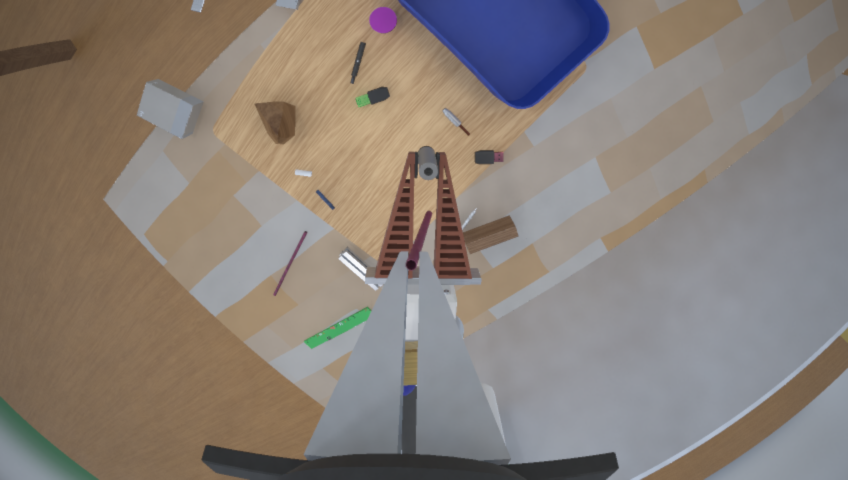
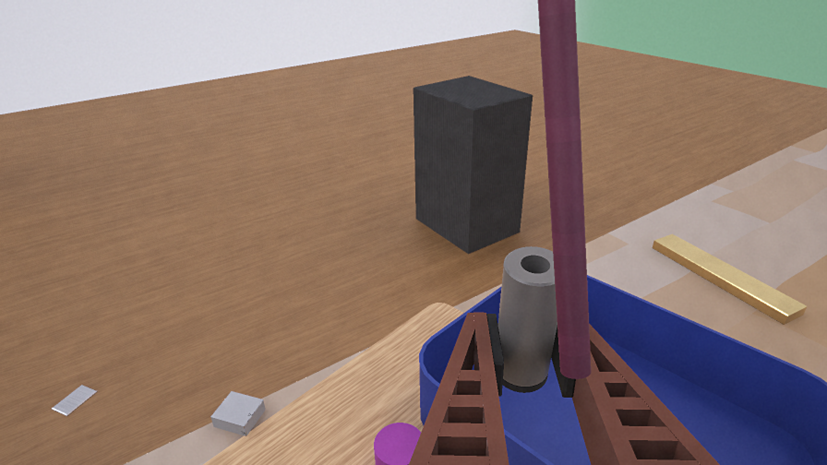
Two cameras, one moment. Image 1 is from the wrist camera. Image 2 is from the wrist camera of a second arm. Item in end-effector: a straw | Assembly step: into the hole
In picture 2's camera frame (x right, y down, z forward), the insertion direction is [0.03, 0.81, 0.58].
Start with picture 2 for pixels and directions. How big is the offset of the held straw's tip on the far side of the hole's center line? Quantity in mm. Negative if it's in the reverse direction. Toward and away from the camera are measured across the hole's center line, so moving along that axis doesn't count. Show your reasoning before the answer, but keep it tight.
Picture 2: tip at (575,370), hole at (535,264)
Picture 1: tip at (428,213), hole at (428,171)
Let g be the gap along the axis, d the offset away from picture 2's camera, and s the offset to the right in picture 2
s ≈ 9.8 mm
In picture 2 it looks -15.5 mm out along the axis: 0.78 g + 0.62 d - 0.03 s = -15.5
In picture 1 it looks 28.7 mm out along the axis: 0.4 g - 0.83 d + 0.39 s = 28.7
Solving: g = 3.1 mm, d = -28.5 mm
So: -28.5
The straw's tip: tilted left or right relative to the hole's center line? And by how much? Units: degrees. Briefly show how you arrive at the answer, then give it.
Tip at (575,370)
50 mm back along its center line: (557,31)
If it were straight, that would be at (650,42)
The difference has a component of 93.1 px left
At about 9.07 px/mm, that's 93.1 / 9.07 = 10.3 mm
Its tail end leans asin(10.3 / 50) = 12° that way, so its tip points right
So: Right, 12°
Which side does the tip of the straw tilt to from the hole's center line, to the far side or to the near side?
Near side
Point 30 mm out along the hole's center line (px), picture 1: (430,191)
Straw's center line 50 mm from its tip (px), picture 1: (423,228)
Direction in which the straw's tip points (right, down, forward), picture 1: [0.07, -0.23, 0.97]
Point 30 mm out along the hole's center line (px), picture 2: (554,128)
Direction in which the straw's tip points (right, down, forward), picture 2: [0.13, 0.95, 0.27]
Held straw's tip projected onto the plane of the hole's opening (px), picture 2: (572,383)
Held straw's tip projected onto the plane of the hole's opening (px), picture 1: (428,211)
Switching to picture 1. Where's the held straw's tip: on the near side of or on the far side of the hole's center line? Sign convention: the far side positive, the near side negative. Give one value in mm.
29.9
